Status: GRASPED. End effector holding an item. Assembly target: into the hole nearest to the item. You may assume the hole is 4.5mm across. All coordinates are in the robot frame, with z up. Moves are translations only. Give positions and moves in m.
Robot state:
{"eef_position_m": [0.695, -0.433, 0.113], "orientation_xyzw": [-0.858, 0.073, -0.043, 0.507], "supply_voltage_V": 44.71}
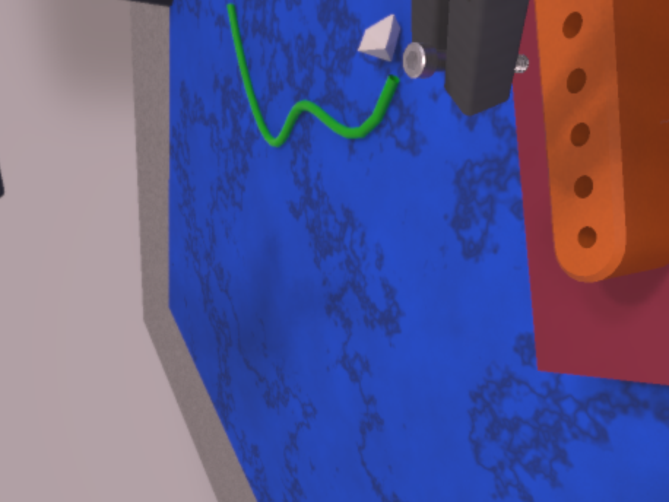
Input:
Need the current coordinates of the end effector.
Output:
[0.695, -0.433, 0.113]
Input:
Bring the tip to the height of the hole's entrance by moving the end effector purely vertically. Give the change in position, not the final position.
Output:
[0.000, 0.000, -0.016]
